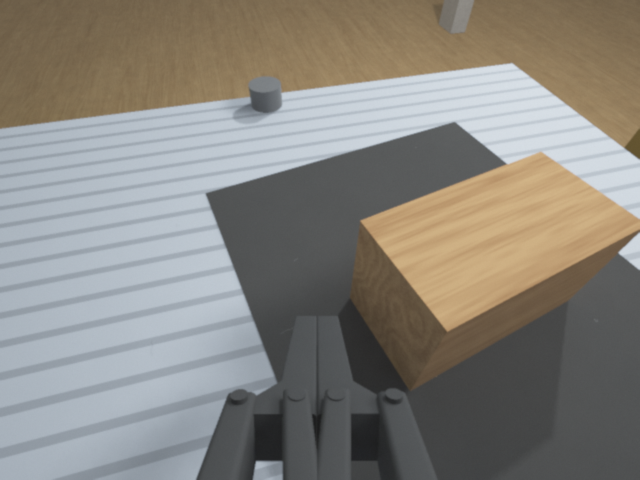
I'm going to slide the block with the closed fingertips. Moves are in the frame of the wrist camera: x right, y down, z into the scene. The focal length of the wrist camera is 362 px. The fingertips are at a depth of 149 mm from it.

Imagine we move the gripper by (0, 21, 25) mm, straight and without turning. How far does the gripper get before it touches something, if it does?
All the way

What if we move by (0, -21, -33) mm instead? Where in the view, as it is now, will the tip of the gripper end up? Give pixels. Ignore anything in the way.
(315, 291)

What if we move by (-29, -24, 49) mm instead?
(263, 265)

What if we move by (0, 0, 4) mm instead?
(316, 329)
